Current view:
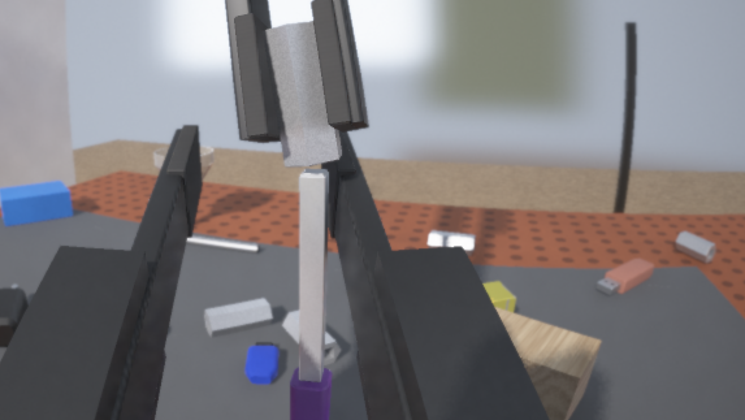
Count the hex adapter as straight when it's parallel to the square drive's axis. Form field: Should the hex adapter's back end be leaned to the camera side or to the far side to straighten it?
The back end should be leaned 4.6° to the camera side.

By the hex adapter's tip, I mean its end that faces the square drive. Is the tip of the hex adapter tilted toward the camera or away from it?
toward

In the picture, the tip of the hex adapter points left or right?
right

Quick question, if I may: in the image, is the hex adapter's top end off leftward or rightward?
It is off 8.6° leftward.

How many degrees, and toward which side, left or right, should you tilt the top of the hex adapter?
8.6 degrees, right
